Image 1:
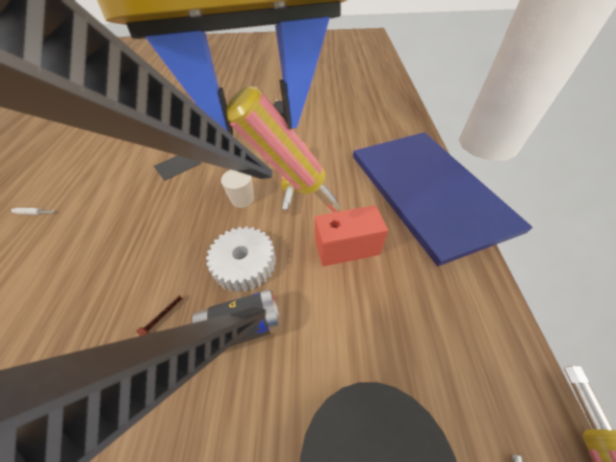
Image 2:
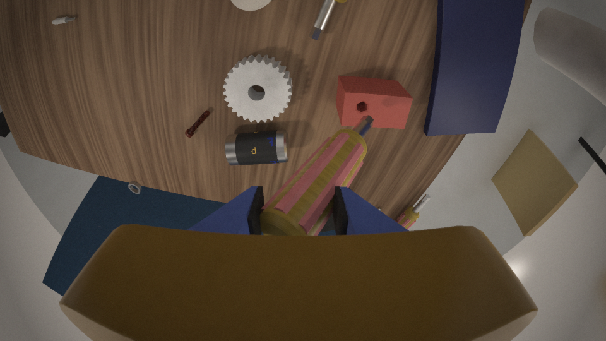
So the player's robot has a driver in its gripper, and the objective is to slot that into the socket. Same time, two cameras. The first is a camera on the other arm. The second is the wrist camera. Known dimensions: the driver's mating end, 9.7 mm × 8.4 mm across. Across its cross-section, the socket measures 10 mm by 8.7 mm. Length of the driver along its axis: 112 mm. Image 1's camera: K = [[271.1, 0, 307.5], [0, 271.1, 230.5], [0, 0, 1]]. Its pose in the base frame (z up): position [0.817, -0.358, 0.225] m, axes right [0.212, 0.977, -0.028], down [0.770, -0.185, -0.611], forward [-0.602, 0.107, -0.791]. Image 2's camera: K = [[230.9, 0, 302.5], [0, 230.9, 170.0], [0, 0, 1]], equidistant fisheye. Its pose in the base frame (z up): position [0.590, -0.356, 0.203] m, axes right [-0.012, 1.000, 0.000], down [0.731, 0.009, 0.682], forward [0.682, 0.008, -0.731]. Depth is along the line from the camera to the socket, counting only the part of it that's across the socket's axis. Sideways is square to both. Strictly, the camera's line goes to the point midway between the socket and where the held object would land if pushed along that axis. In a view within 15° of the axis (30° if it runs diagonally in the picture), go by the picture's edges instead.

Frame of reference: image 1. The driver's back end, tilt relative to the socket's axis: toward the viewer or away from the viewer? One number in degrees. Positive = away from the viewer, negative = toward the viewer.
-10
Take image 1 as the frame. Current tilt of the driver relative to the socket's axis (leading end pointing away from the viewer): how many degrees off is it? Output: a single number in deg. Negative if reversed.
10
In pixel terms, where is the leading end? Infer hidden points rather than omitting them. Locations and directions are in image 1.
(336, 207)
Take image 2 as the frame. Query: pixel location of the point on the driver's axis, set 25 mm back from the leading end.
(356, 135)
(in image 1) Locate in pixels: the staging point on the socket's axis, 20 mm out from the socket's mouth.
(336, 208)
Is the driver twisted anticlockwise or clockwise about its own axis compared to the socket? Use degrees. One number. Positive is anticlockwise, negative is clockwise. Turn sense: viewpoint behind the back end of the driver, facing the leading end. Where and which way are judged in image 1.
1
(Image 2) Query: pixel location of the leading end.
(368, 120)
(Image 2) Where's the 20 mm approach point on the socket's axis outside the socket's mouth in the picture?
(368, 120)
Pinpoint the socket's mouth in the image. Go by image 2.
(362, 107)
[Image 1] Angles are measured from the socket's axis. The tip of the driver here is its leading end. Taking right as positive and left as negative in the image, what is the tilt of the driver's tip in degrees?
30°
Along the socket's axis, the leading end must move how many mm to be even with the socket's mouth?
20.5 mm
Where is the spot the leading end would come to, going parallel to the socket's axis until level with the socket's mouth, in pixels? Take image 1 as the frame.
(334, 223)
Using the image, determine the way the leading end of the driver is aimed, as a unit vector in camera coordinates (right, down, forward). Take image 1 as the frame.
[0.53, 0.45, 0.72]
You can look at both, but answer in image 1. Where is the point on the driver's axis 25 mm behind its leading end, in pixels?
(321, 190)
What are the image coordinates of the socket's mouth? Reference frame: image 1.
(334, 223)
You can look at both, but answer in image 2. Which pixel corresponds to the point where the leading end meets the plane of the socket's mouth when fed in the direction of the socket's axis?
(362, 107)
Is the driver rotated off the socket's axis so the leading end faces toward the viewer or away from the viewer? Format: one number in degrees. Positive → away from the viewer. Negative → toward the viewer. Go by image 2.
18
